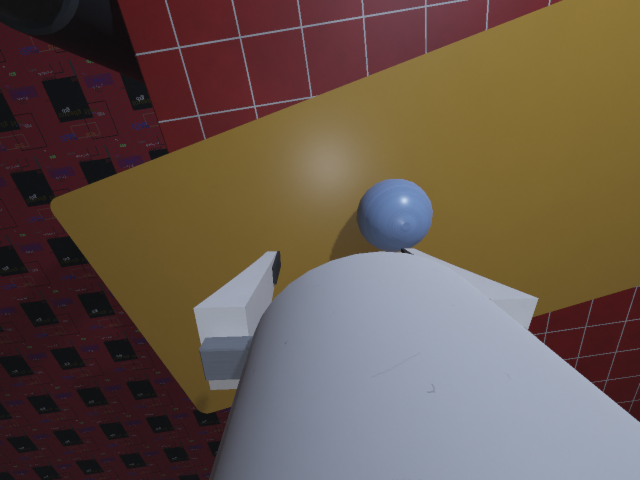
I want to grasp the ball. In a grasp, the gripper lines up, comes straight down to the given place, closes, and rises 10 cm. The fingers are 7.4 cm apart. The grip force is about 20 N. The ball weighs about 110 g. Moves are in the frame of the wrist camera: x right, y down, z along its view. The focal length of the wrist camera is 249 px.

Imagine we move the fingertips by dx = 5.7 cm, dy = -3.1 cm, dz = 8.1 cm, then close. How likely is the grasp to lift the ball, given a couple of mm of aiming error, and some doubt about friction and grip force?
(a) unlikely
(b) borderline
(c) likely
b

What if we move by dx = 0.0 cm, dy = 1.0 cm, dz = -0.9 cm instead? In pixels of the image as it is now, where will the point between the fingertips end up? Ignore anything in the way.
(342, 274)

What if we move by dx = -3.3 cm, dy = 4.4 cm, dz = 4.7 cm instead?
(295, 307)

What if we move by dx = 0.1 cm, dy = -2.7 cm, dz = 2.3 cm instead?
(338, 217)

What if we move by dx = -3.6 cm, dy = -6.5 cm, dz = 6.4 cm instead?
(293, 178)
